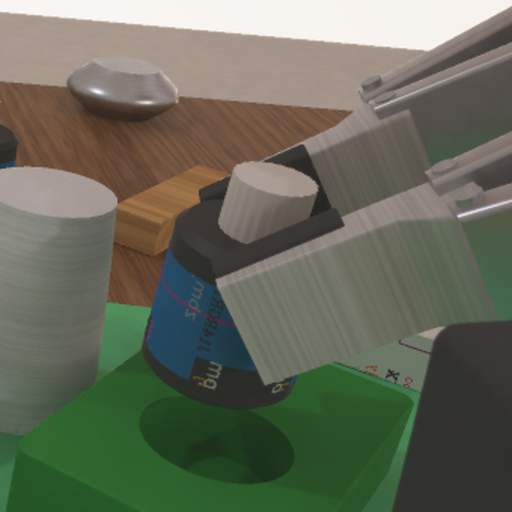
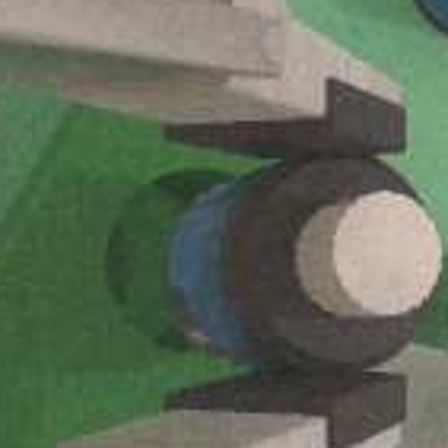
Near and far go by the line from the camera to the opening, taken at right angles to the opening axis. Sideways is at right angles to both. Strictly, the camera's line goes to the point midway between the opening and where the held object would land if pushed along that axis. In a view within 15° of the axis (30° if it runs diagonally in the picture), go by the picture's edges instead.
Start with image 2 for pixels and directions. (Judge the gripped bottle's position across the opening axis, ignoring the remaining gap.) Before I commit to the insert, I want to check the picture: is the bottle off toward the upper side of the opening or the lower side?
It's off toward the lower side in the picture.

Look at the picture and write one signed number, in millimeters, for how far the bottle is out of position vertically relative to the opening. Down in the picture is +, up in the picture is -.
+2.4 mm

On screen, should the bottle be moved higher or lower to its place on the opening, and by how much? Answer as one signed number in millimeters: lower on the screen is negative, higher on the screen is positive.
+2.4 mm

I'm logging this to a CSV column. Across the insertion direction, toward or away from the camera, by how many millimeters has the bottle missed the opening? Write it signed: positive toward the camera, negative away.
-3.8

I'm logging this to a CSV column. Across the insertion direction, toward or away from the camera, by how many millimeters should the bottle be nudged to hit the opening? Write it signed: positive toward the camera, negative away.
3.8

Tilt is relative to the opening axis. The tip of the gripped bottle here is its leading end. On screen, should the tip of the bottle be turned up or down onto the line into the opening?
up
